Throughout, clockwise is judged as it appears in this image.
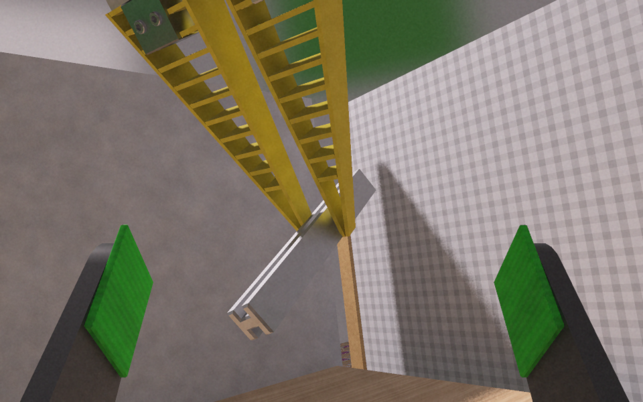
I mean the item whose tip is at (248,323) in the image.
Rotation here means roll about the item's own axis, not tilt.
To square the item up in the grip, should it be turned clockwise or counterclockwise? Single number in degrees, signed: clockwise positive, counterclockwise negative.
19
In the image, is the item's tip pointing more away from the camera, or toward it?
toward
